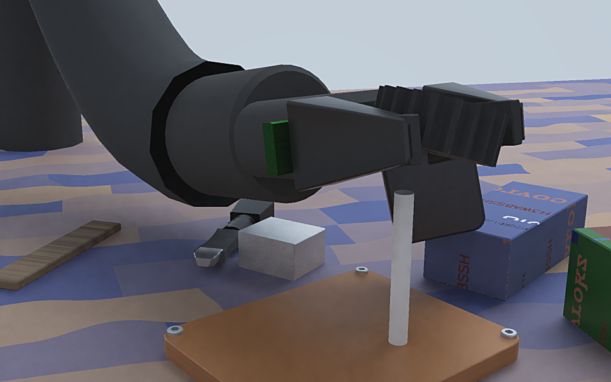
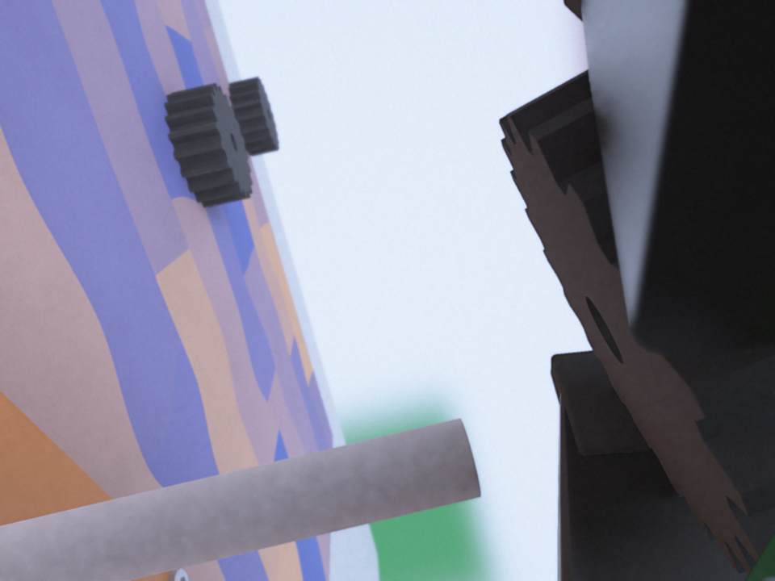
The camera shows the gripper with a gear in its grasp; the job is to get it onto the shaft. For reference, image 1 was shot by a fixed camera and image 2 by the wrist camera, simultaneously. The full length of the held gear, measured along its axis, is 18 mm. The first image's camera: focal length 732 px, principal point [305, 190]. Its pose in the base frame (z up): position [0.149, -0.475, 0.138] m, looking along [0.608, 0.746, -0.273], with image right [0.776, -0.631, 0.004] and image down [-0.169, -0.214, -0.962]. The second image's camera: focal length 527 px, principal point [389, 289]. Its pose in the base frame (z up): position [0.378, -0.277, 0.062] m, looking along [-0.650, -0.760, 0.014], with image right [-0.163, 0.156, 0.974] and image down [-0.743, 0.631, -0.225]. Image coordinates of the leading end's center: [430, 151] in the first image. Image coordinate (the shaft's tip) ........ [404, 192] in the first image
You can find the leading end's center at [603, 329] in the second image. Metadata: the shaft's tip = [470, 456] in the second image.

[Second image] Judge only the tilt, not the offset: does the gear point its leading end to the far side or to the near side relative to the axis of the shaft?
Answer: far side
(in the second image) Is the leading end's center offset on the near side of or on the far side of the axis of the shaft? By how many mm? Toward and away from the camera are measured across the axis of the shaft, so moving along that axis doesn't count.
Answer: far side, 1.0 mm
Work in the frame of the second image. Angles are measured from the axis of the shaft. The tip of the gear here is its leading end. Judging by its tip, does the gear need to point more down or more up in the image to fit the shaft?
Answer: up
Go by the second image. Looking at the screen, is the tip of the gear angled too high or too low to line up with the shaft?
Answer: Too low
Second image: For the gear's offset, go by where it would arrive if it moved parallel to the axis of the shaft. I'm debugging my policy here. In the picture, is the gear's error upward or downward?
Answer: Upward
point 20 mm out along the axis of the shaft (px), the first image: [406, 137]
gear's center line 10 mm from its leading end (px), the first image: [437, 123]
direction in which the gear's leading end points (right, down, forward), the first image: [-0.24, 0.97, 0.06]
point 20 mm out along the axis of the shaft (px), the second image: [682, 406]
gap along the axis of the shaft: 15.7 mm
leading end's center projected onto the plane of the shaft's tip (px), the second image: [446, 366]
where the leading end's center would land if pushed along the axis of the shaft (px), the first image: [427, 195]
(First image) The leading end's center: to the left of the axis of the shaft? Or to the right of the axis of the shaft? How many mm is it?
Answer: right, 8.3 mm
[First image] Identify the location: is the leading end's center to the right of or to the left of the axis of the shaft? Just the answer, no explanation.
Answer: right
